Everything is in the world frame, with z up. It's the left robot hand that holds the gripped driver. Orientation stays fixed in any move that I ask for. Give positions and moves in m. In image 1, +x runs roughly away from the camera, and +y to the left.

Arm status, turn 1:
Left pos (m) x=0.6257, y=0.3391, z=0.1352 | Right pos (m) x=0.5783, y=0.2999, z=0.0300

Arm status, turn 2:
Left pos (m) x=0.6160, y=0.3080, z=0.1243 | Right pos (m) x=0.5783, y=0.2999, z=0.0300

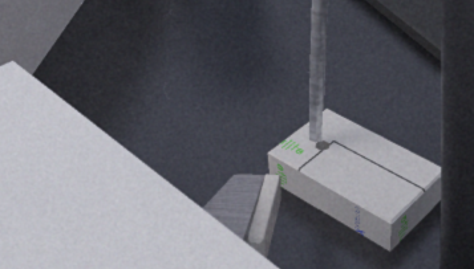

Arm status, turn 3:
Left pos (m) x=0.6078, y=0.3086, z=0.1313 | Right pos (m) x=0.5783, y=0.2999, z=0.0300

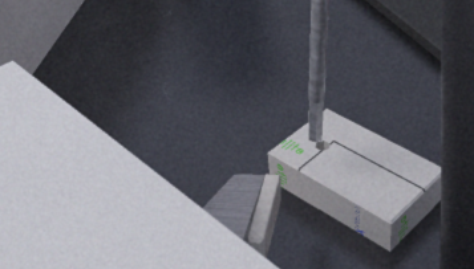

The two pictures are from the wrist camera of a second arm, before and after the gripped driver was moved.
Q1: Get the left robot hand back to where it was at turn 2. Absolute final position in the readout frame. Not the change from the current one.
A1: x=0.6160, y=0.3080, z=0.1243

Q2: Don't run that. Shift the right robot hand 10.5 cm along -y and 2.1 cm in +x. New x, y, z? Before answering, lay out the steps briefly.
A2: Now at x=0.5783, y=0.2999, z=0.0300
Move by x=0.0210, y=-0.1050, z=0.0000
x: 0.5783 + 0.0210 = 0.5993
y: 0.2999 - 0.1050 = 0.1949
z: 0.0300 + 0.0000 = 0.0300
Answer: x=0.5993, y=0.1949, z=0.0300
